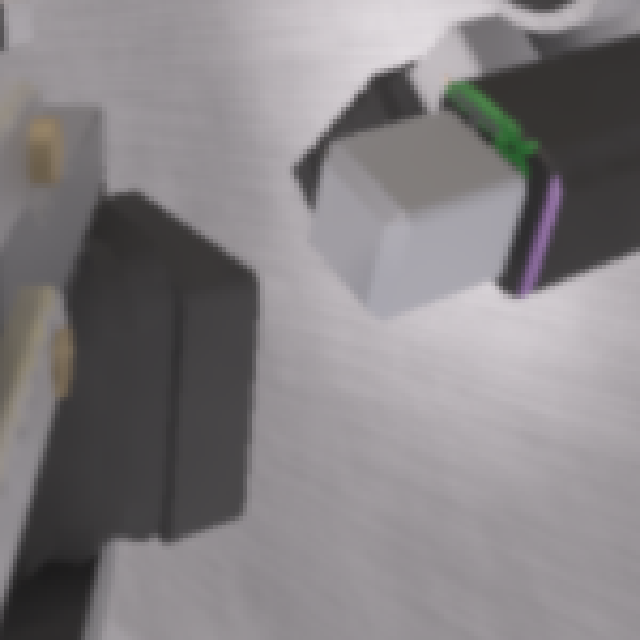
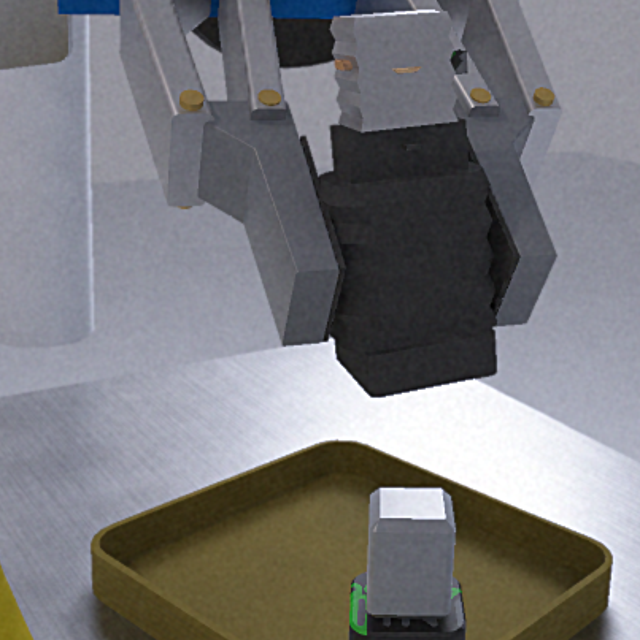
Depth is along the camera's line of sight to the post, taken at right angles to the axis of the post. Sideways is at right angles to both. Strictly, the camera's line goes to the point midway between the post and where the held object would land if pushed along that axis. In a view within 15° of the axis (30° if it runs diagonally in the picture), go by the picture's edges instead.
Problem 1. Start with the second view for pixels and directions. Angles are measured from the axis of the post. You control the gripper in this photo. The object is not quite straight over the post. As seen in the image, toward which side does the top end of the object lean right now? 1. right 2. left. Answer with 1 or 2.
2
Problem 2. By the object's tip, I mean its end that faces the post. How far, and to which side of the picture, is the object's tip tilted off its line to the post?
6° to the right
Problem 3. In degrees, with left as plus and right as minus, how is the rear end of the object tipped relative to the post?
+6°
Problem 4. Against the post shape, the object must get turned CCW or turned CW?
CW
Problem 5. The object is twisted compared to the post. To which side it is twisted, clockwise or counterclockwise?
Counterclockwise
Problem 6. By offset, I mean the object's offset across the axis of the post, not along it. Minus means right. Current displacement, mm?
0.9 mm
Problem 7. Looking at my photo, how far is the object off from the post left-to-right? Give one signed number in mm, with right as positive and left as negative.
-0.9 mm
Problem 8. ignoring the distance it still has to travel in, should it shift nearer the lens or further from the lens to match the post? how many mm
nearer the lens, 7.8 mm
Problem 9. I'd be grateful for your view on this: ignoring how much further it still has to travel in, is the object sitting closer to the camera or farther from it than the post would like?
farther
